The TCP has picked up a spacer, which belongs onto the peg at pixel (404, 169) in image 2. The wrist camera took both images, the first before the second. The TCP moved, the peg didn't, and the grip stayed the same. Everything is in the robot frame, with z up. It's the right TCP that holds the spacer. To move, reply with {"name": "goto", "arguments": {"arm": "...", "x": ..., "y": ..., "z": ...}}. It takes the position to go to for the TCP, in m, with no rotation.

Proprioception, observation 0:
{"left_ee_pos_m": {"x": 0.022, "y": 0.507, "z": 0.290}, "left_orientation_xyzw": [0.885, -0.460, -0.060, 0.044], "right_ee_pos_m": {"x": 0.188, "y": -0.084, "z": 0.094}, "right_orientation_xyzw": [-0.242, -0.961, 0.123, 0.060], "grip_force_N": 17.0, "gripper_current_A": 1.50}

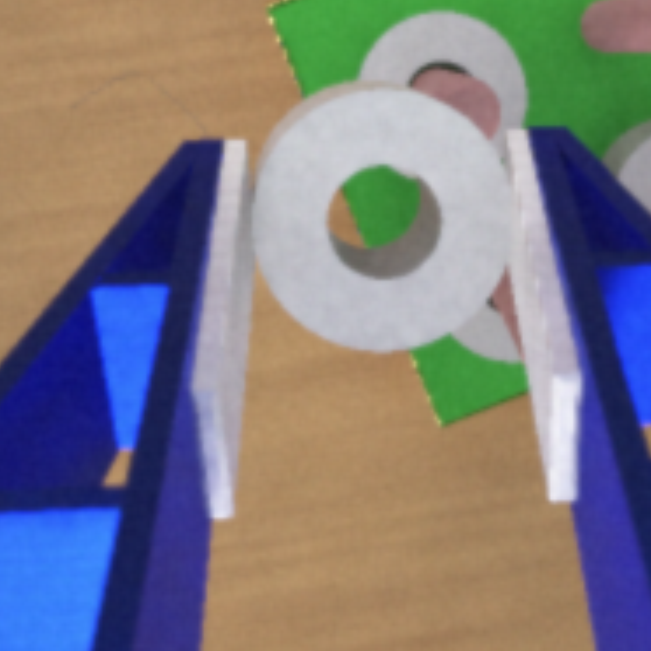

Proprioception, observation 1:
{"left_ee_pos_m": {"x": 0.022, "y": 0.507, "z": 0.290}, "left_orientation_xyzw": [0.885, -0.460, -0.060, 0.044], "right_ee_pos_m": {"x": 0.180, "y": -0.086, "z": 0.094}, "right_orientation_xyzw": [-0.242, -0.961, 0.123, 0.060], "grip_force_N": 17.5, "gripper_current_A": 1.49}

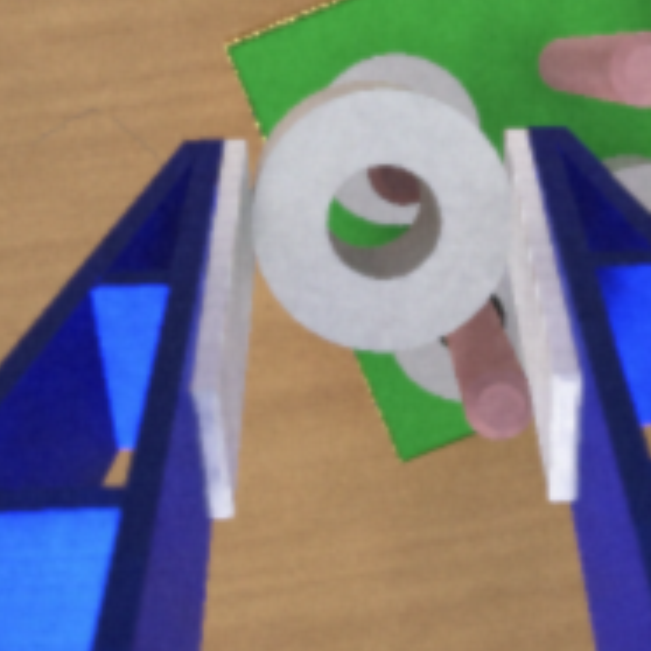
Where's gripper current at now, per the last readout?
1.49 A
